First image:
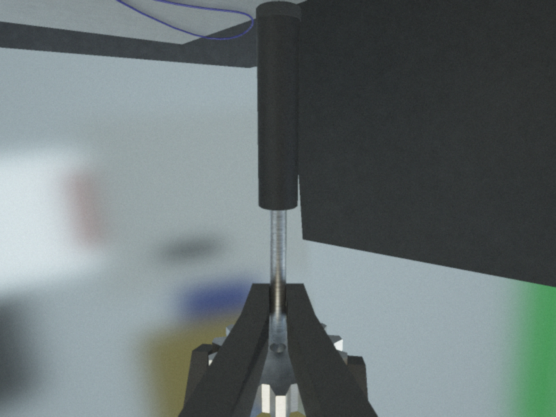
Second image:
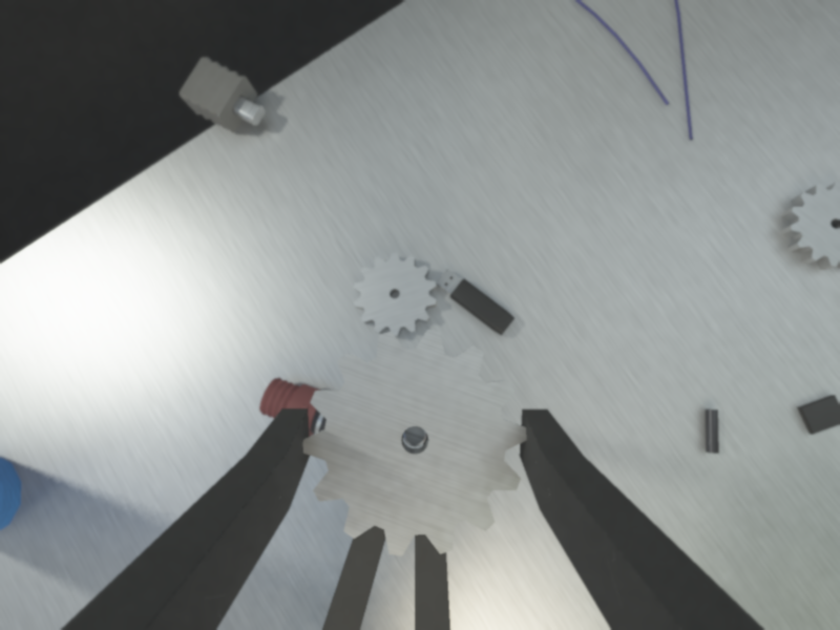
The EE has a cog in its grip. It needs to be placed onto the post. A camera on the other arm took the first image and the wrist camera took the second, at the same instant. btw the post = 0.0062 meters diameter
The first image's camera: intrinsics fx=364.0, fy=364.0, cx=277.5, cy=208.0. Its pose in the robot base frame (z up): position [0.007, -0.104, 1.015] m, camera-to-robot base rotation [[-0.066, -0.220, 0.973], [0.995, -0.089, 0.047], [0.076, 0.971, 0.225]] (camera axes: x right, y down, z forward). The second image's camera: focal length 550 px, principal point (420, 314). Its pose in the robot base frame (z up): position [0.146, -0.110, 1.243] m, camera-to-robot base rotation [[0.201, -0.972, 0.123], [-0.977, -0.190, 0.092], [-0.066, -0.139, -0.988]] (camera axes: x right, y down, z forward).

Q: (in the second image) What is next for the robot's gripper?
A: It's lined up and straight, so guide it straight on.
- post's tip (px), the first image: (277, 340)
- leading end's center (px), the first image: (277, 347)
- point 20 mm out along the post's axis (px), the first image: (277, 385)
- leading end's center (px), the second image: (415, 435)
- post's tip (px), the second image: (415, 434)
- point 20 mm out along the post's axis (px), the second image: (415, 443)
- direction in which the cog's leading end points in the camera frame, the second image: [-0.01, 0.12, 0.99]
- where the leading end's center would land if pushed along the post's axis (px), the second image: (415, 434)
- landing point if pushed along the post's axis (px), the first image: (277, 340)
